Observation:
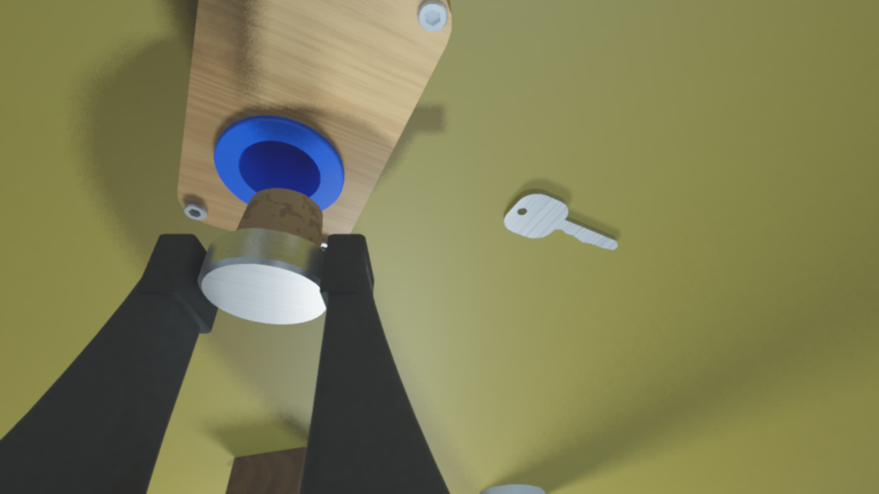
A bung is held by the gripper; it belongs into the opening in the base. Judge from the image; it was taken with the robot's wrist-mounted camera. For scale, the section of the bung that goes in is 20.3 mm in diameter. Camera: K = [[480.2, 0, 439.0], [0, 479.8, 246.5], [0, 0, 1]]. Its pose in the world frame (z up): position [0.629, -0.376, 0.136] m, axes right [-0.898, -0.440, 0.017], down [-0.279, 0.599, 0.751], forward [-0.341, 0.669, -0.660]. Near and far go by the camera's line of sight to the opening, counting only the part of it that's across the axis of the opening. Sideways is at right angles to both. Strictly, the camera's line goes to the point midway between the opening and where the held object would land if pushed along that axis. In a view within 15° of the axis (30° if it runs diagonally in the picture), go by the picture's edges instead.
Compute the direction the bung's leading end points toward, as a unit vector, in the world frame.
[0.03, -0.10, -0.99]

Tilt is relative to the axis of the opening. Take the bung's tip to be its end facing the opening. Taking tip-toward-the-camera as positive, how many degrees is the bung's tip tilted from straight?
6 degrees

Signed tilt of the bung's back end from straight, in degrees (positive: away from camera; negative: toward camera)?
+6°

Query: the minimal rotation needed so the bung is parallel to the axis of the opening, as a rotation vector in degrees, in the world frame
[6, 2, 0]

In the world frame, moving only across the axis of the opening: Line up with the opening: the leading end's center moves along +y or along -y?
-y
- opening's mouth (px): x=280, y=173
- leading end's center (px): x=286, y=212
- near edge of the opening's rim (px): x=288, y=143
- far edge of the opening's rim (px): x=272, y=200
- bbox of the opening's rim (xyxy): [238, 140, 320, 202]
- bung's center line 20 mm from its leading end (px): x=270, y=280
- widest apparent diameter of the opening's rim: 84 px
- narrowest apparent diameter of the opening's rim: 58 px
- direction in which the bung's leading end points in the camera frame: [0.00, -0.81, 0.58]
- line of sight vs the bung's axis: 52 degrees
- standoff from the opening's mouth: 12.2 mm
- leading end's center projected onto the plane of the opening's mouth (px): x=295, y=180
